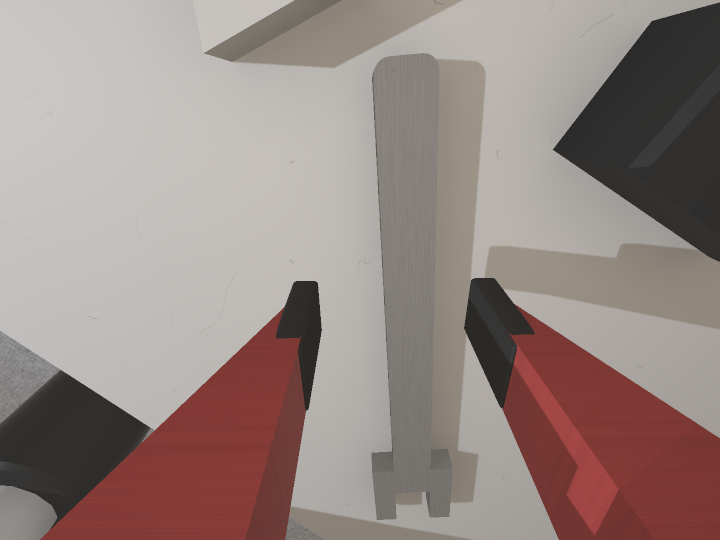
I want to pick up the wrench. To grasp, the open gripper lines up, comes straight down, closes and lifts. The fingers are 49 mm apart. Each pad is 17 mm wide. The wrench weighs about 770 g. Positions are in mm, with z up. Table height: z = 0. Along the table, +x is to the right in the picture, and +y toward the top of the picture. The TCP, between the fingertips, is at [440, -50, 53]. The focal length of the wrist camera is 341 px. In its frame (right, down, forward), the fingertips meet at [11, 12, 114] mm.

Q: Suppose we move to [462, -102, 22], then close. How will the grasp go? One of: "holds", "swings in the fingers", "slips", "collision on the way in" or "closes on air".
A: closes on air
